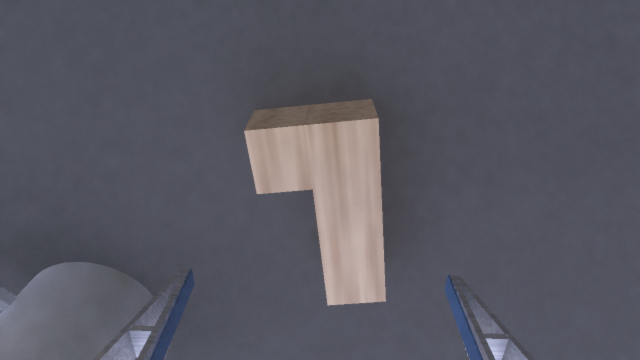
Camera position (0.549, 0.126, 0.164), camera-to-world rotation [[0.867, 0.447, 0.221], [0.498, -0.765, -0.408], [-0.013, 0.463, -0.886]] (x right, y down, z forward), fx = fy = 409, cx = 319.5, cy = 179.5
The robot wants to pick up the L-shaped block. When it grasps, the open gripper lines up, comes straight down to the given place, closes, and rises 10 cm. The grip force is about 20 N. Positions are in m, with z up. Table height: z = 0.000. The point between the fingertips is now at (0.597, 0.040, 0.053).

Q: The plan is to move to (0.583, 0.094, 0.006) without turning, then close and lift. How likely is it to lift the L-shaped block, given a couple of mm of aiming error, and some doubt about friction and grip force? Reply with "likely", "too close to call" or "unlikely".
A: unlikely

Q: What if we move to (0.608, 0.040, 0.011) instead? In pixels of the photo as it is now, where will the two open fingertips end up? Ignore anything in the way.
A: (243, 224) and (442, 228)

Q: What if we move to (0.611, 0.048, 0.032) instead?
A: (249, 241) and (473, 246)

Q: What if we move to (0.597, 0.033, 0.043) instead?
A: (193, 272) and (427, 277)

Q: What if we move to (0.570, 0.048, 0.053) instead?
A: (125, 229) and (394, 235)

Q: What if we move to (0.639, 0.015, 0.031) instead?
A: (274, 319) and (473, 324)

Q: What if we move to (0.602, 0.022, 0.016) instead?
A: (212, 252) and (408, 256)
